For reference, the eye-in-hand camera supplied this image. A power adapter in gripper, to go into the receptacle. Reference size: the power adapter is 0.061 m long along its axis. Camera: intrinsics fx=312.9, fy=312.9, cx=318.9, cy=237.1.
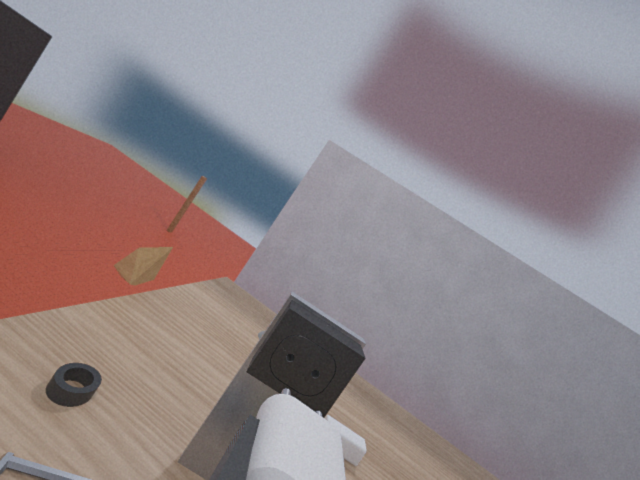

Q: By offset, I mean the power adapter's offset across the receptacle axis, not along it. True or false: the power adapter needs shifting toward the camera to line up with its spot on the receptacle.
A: False
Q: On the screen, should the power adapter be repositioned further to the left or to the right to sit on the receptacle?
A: It should be repositioned further to the left.
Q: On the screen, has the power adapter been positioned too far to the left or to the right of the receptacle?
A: It has been positioned too far to the right.
